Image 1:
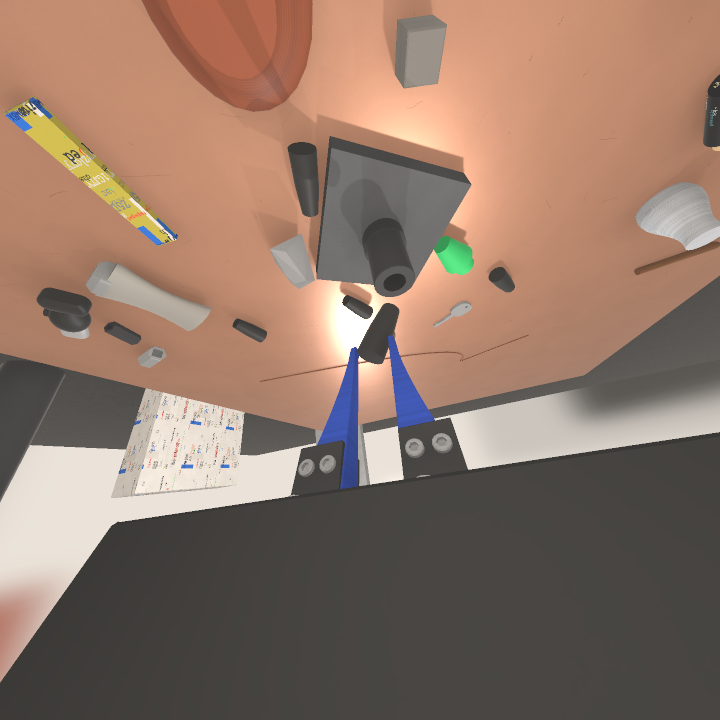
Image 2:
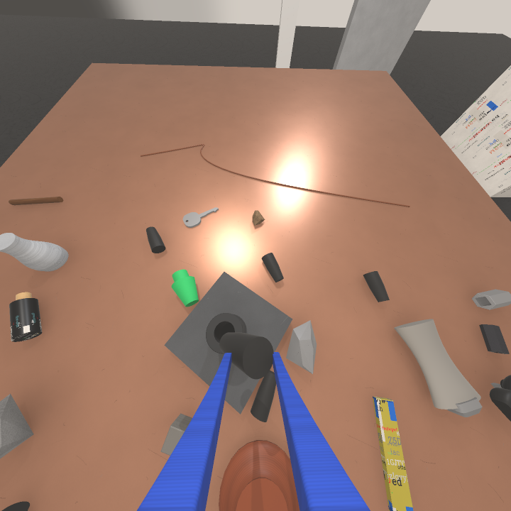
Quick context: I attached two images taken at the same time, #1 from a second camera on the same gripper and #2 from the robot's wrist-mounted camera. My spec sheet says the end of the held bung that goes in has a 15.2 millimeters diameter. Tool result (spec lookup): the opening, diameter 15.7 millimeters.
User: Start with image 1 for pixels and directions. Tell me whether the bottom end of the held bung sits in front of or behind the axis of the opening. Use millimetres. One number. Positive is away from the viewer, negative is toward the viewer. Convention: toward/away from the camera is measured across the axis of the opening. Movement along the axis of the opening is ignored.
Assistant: -5.0
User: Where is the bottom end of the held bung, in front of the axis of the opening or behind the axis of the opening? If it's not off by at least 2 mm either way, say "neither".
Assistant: in front
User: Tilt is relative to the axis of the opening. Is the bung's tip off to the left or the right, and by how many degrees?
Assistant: The right, 30°
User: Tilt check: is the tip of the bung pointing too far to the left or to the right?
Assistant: right
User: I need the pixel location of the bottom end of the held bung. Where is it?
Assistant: (390, 309)
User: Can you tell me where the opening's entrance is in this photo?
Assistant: (394, 282)
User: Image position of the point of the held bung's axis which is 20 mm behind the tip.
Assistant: (379, 335)
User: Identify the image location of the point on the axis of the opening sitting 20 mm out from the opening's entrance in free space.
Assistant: (400, 305)
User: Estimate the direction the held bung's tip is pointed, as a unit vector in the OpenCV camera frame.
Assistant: [0.39, -0.85, 0.36]
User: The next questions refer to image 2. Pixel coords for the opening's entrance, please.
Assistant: (224, 332)
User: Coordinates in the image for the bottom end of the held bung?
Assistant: (228, 342)
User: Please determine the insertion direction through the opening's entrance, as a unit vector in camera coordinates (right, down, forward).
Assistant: [-0.03, 0.41, 0.91]
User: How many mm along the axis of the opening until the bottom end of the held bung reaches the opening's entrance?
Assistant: 24.5 mm
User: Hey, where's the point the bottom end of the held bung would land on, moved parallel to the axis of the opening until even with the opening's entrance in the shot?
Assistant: (232, 340)
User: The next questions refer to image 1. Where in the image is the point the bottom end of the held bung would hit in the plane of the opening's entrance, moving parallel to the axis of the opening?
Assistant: (383, 280)
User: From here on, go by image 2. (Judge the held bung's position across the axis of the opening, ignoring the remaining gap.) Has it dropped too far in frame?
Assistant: Yes
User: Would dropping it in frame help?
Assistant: No
